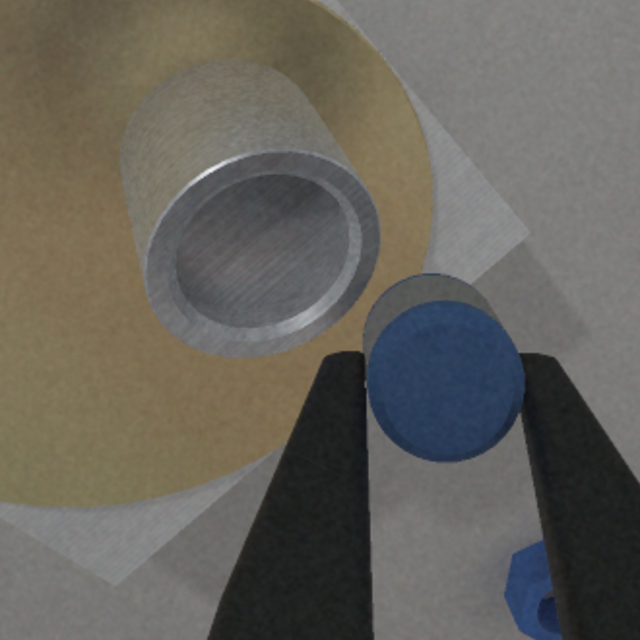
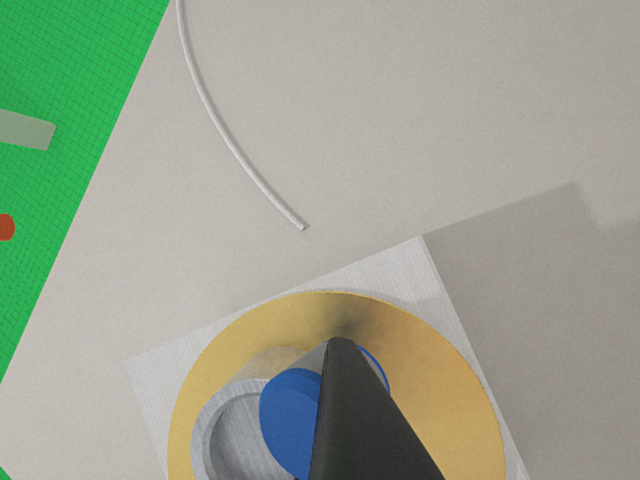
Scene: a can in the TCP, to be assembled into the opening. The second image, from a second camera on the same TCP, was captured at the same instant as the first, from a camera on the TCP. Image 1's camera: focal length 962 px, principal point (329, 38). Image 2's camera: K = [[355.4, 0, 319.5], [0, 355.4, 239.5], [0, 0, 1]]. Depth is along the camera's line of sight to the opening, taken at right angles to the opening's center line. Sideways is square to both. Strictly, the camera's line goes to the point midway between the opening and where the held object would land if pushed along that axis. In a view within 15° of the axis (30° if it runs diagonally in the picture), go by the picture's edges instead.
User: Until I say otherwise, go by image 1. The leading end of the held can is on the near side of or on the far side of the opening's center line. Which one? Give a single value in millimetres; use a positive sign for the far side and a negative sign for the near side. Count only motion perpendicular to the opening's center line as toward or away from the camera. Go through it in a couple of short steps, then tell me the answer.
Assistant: Image 1: leading end at (430, 338), opening at (267, 258)
Image 2: leading end at (349, 380), opening at (258, 452)
Let g be the gap along the axis, d the offset away from image 1's camera, and s the offset to the right in image 1
s ≈ 16.9 mm
In image 1 it looks 22.8 mm out along the axis: 0.6 g + 0.8 d - 0.07 s = 22.8
In image 2 it looks -22.8 mm out along the axis: 0.52 g - 0.49 d - 0.7 s = -22.8
Solving: g = 4.2 mm, d = 26.8 mm
Answer: 26.8
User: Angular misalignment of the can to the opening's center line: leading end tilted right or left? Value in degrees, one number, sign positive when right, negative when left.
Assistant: 6
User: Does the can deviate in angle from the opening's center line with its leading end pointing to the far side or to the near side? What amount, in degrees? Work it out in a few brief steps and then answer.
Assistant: If it were straight, the can would be seen about 45° from end-on
It's seen about 18° from end-on
Its tail end leans 45 - 18 = 27° to the near side, so its leading end points to the far side
Answer: far side, 27°
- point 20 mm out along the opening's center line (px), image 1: (302, 341)
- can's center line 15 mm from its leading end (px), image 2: (318, 413)
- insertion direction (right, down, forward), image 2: [0.10, 0.05, 0.99]
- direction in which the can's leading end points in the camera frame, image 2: [0.51, -0.12, 0.85]
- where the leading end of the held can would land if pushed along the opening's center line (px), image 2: (349, 374)
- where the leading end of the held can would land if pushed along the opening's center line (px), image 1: (420, 322)
